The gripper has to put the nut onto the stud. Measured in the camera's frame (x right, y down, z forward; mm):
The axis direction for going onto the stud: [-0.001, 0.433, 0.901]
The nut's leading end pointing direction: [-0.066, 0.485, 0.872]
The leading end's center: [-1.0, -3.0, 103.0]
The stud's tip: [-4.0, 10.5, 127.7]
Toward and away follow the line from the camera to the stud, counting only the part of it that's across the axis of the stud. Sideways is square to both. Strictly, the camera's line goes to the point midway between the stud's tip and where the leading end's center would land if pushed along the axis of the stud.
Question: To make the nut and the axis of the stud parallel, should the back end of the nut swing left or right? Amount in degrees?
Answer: 4° left
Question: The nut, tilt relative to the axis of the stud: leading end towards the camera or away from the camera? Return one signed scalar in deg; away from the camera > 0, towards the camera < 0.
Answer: -3
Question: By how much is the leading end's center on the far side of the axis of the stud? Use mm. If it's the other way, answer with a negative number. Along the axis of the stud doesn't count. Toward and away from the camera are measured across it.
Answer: +1.4
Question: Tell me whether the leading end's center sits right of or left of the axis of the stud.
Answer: Right
